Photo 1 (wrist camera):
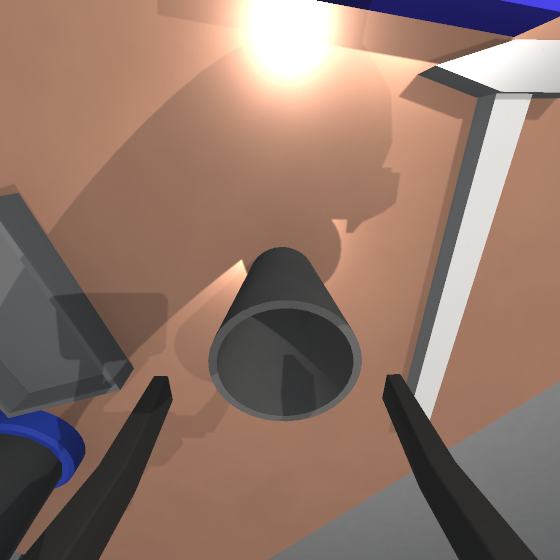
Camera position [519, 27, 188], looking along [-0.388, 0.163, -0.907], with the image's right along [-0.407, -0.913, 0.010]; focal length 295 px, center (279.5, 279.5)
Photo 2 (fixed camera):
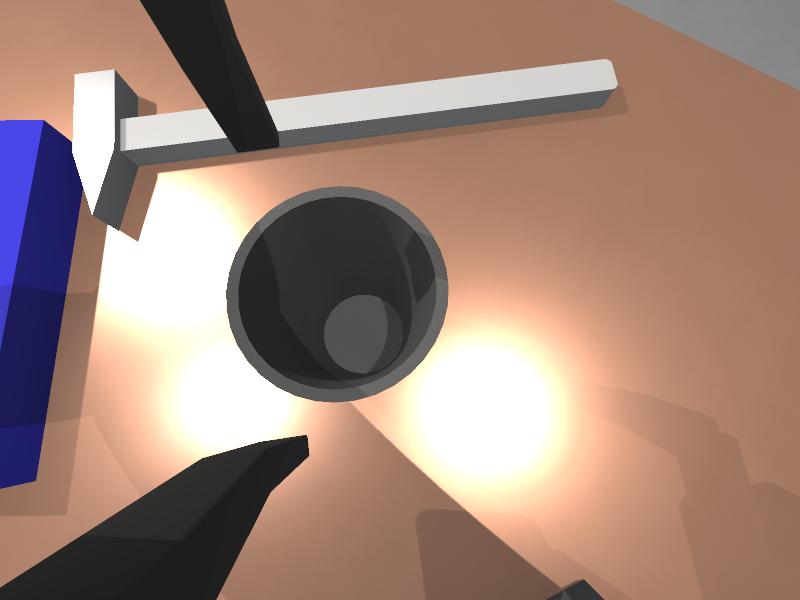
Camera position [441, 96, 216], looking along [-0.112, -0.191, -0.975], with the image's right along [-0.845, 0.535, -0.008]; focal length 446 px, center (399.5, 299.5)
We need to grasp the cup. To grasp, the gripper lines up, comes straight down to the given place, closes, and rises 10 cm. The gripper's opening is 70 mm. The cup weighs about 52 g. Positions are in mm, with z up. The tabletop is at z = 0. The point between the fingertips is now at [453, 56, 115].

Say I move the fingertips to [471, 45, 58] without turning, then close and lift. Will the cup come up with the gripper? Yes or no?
No

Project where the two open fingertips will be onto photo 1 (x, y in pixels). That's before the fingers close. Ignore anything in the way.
[208, 263] and [356, 262]
